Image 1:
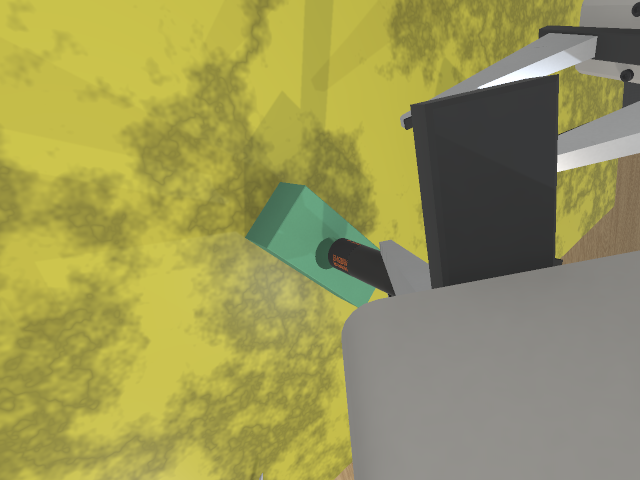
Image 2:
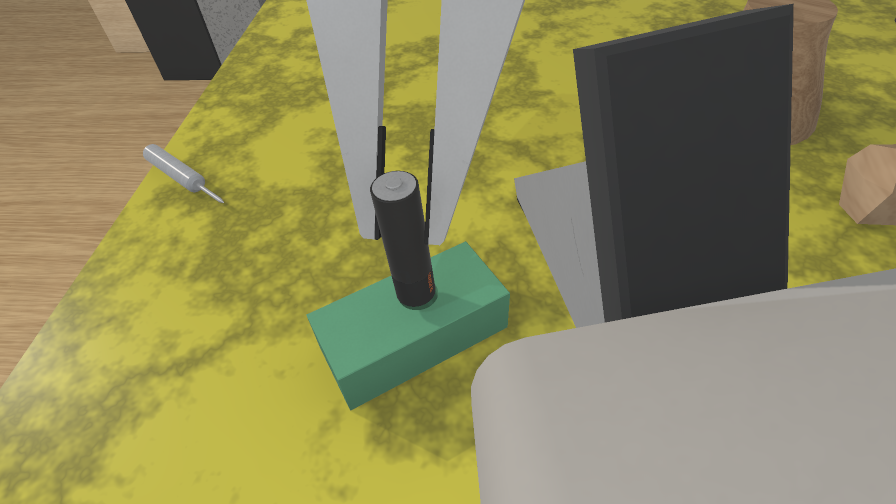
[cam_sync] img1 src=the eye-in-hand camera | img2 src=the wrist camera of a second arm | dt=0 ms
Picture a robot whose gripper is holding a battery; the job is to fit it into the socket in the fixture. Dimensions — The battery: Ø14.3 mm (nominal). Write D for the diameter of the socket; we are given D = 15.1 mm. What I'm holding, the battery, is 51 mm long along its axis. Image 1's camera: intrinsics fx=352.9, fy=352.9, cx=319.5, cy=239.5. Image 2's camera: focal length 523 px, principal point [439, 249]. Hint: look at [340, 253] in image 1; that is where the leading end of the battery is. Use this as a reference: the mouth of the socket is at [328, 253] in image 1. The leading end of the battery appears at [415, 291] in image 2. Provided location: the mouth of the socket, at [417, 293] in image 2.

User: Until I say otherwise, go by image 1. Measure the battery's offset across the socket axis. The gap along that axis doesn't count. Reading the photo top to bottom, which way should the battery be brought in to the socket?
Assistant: Toward the bottom
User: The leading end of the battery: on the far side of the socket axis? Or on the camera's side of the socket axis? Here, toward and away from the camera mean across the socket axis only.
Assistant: Far side
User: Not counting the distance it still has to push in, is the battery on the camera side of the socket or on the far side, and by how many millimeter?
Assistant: On the far side, 2 mm.
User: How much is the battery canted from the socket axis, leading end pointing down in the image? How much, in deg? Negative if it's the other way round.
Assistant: -2
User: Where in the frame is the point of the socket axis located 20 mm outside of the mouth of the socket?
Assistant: [357, 264]
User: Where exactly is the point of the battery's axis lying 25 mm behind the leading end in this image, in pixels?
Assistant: [379, 269]
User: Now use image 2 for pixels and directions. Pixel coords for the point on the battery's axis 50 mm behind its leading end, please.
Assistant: [394, 185]
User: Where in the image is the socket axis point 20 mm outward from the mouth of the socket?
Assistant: [412, 258]
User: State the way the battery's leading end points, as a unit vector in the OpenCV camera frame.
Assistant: [0.09, 0.67, 0.73]
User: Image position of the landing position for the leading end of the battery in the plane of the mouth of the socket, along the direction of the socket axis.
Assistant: [417, 299]
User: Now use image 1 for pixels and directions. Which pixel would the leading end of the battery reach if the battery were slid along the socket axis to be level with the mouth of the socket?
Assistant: [333, 250]
